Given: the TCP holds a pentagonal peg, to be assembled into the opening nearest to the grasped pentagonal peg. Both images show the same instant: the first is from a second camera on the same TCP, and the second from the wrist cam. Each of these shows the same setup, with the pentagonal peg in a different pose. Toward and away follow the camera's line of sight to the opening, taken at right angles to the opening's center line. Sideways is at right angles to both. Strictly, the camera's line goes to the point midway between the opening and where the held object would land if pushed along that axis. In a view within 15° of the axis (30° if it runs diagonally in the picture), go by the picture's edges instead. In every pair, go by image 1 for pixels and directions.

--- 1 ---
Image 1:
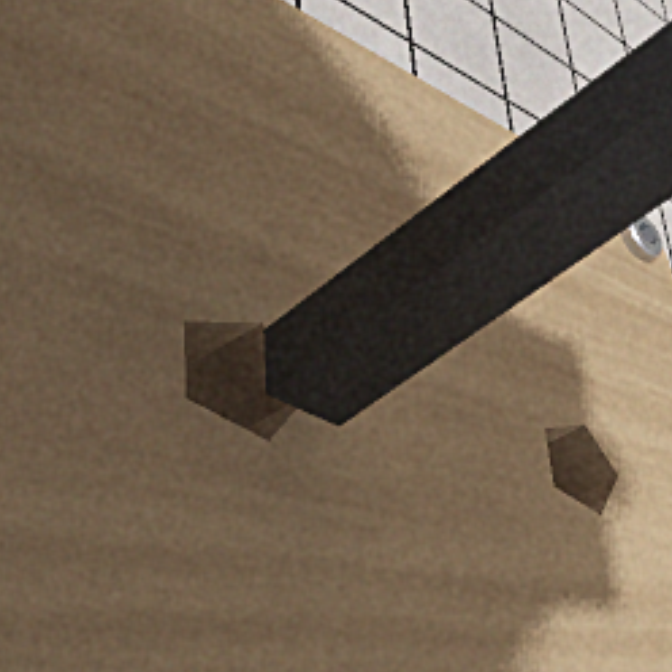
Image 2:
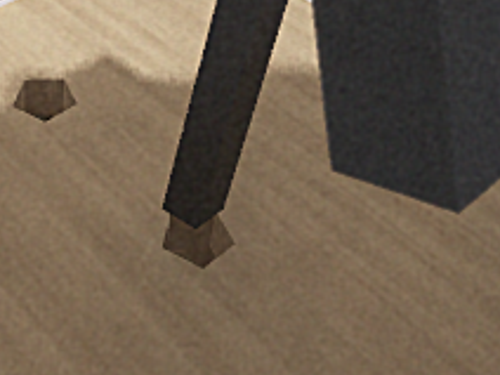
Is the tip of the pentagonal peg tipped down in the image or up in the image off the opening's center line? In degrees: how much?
down, 5°
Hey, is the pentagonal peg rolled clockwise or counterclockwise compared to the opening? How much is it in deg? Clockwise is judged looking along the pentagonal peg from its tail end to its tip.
0°
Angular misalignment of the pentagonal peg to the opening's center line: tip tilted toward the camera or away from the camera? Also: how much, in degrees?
away, 7°
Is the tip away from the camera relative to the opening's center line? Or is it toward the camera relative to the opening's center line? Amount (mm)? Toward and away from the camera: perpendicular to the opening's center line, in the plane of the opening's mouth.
away, 1.1 mm
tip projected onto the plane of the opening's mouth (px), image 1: (277, 394)
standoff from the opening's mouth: 3.1 mm

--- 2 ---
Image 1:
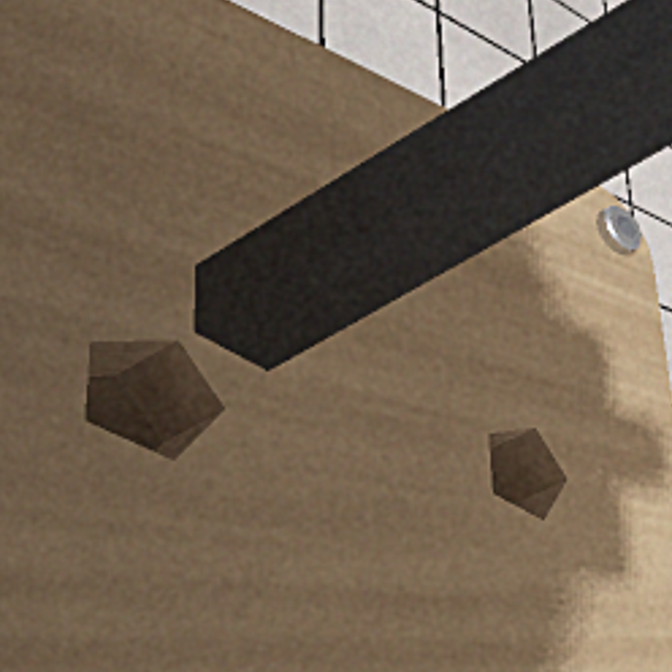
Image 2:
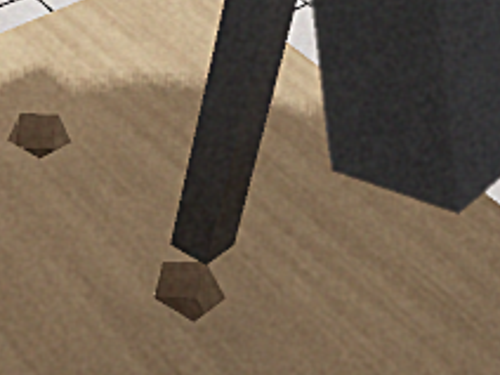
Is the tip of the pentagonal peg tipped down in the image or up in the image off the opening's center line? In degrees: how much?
down, 1°
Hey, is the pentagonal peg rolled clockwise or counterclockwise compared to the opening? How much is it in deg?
0°
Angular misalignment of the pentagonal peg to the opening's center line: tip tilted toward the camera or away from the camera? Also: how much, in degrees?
toward, 1°
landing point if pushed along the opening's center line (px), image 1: (140, 374)
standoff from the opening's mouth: 9.8 mm

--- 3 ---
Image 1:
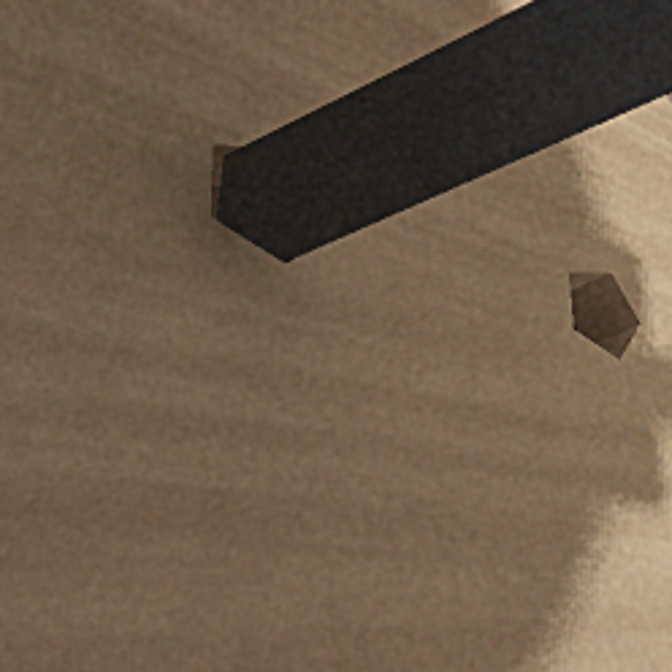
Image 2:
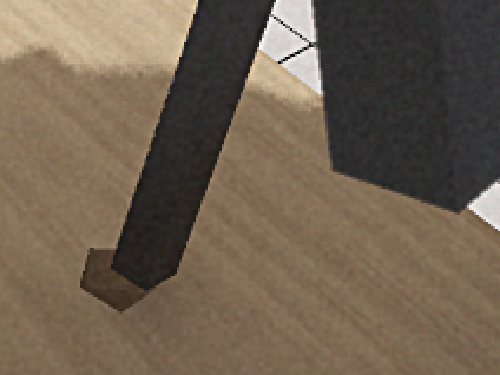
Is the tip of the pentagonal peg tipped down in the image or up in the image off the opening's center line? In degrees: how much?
up, 2°
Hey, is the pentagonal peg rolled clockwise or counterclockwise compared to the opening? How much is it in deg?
clockwise, 2°
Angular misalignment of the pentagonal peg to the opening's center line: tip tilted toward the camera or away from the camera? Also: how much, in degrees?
away, 4°
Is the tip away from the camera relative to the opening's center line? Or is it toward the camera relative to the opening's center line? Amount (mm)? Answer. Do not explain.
toward, 2.3 mm
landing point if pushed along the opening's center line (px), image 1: (247, 217)
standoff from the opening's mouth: 1.9 mm

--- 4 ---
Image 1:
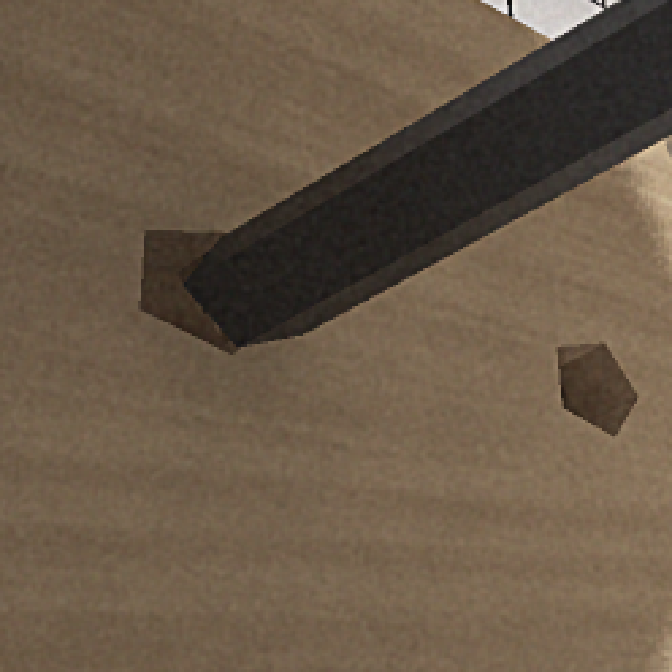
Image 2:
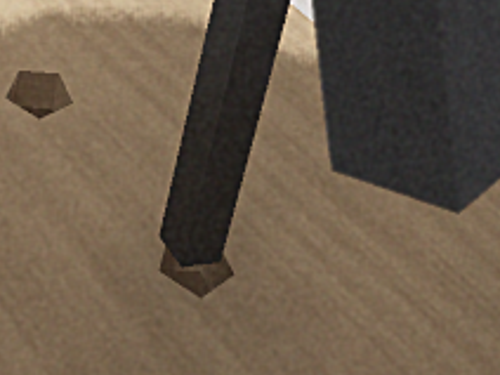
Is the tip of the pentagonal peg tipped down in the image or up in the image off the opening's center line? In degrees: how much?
up, 2°
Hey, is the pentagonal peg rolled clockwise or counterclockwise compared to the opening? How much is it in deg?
clockwise, 27°
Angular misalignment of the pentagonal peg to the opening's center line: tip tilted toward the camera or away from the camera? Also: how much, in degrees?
toward, 3°
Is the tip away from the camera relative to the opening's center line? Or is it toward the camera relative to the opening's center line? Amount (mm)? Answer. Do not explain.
away, 0.5 mm
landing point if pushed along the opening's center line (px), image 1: (235, 302)
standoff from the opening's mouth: 0.9 mm

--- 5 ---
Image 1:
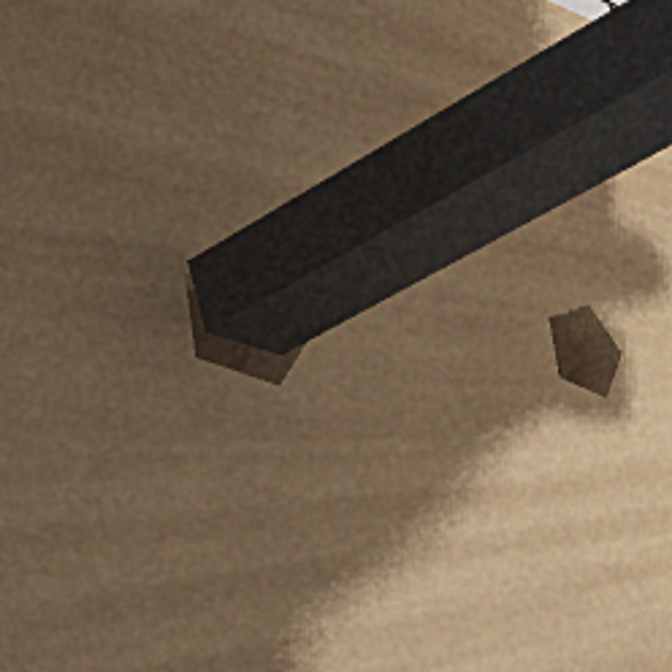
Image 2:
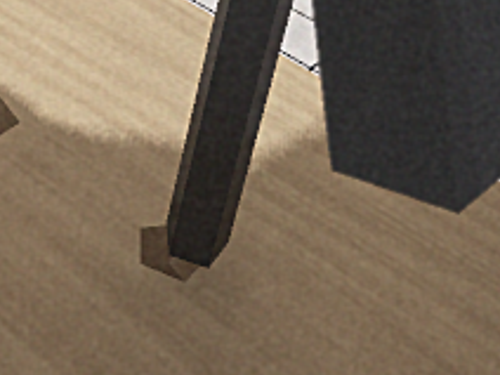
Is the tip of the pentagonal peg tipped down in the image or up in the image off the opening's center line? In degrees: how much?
down, 4°
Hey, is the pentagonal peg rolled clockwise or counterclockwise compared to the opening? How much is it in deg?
counterclockwise, 3°
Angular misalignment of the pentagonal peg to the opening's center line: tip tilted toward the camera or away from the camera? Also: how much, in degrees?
toward, 3°
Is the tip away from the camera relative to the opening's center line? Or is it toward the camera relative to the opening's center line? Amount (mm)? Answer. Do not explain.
toward, 2.1 mm
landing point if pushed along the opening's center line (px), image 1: (211, 316)
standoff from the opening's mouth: 3.1 mm
